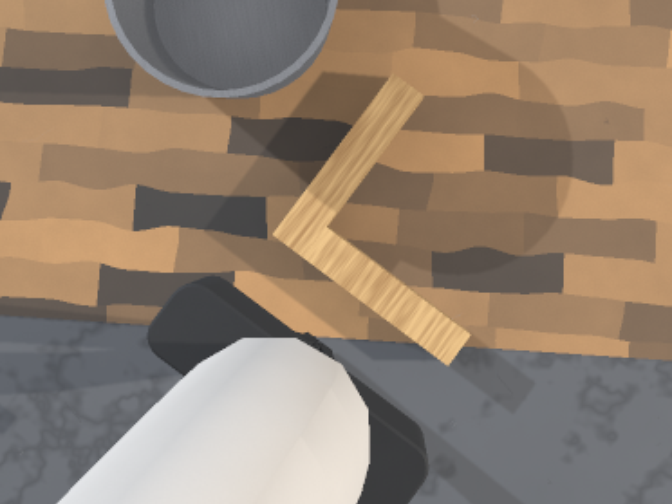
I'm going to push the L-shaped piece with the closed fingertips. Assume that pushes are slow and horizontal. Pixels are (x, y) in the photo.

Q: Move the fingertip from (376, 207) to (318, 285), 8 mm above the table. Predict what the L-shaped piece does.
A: It slides along with almost no turn.
